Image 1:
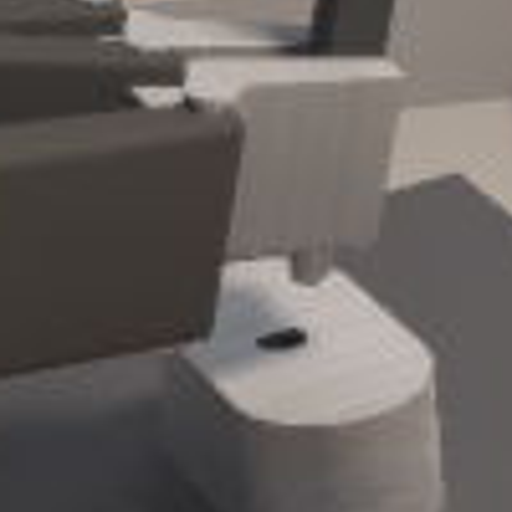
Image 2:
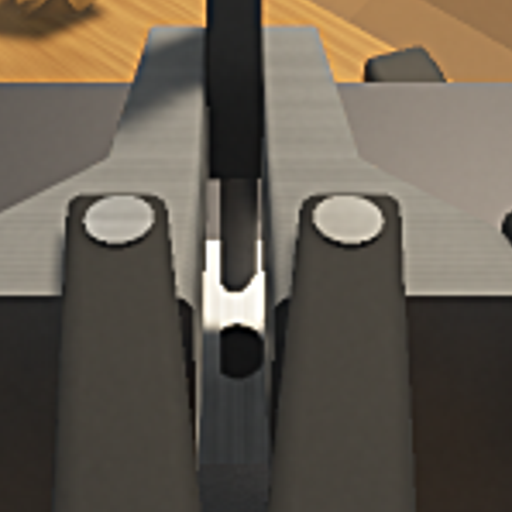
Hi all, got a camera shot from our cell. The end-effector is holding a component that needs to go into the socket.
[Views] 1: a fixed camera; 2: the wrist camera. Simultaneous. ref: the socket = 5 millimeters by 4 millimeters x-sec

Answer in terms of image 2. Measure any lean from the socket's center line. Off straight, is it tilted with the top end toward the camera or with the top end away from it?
Top away

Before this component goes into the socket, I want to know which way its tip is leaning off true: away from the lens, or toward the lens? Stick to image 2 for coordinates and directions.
Toward the lens

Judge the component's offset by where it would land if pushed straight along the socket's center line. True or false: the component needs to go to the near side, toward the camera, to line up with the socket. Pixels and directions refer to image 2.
True

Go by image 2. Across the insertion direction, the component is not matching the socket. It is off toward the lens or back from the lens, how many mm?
Back from the lens, 4 mm.

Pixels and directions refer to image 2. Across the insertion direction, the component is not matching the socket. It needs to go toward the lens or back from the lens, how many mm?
Toward the lens, 4 mm.
